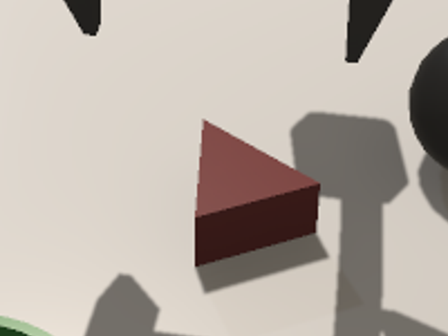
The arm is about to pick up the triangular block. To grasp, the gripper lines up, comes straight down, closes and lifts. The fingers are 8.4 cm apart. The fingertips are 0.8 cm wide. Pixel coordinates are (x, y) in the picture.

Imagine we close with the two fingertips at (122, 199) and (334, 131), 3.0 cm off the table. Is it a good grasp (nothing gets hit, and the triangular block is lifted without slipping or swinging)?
No.
